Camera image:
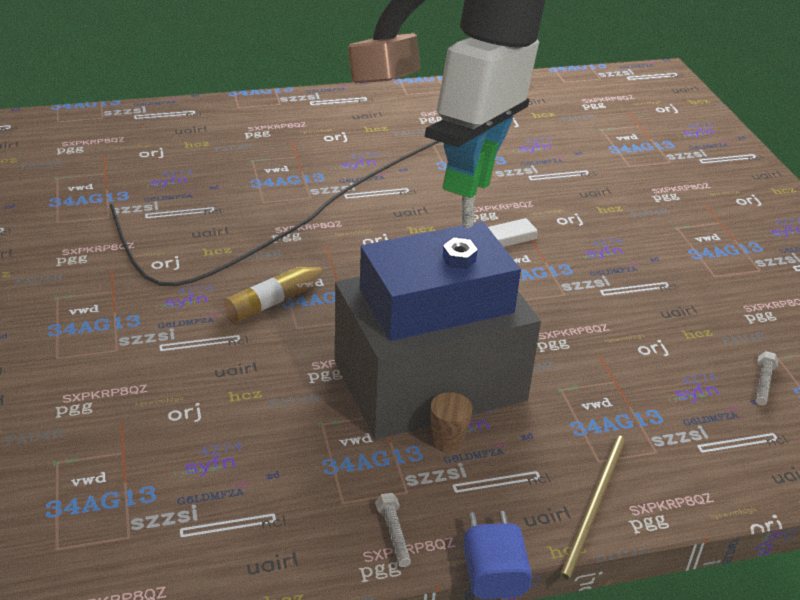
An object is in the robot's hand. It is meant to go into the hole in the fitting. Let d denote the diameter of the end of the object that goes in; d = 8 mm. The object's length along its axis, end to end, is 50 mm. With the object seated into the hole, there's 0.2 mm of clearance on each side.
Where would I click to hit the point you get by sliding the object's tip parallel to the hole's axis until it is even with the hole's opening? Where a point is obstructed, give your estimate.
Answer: (465, 241)
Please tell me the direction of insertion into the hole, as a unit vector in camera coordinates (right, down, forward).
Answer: [-0.04, 0.78, 0.62]
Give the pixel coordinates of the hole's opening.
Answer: (460, 247)
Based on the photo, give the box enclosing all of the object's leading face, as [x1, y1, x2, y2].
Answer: [461, 219, 473, 228]
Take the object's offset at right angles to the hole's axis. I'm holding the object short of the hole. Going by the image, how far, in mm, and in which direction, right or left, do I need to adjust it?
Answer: 3.2 mm, left
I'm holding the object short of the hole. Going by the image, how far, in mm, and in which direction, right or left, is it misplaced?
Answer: 3.2 mm, right
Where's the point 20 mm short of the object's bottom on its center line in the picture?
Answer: (468, 201)
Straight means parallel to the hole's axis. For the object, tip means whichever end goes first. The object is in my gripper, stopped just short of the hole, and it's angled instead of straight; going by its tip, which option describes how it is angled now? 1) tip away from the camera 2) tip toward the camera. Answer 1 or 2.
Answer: 1
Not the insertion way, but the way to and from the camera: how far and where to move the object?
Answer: 7.7 mm closer to the camera
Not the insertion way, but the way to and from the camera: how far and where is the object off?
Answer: 7.7 mm too far from the camera
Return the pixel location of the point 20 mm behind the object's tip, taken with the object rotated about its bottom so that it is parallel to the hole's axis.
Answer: (470, 197)
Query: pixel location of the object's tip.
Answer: (467, 223)
